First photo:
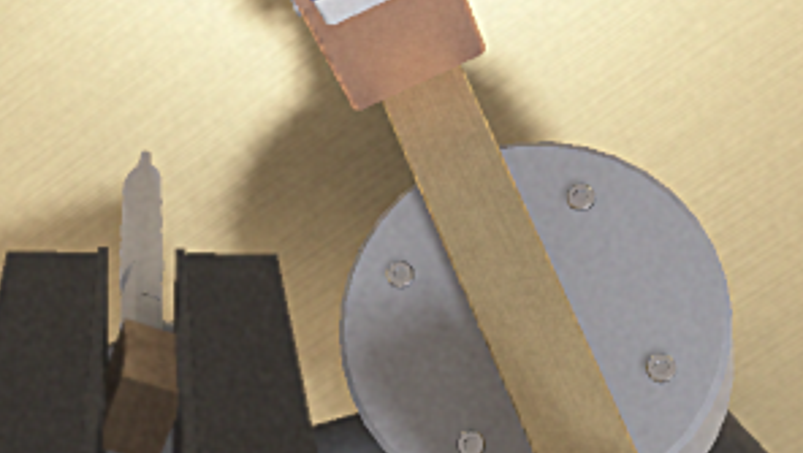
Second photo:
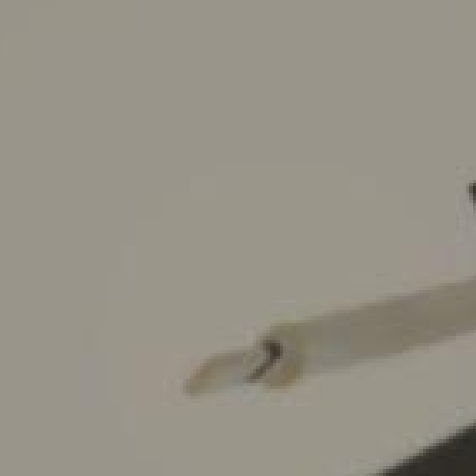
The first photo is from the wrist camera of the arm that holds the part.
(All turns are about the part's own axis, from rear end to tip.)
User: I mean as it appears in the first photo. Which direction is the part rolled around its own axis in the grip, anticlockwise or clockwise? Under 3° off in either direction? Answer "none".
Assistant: Clockwise
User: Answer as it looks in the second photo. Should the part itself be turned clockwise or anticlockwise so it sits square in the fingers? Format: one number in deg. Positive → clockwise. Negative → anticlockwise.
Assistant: 18.6
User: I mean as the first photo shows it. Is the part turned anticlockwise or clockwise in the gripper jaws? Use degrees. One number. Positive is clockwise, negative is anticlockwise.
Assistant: 18.6
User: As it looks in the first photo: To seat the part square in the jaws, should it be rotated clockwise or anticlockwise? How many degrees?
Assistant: 18.6° anticlockwise
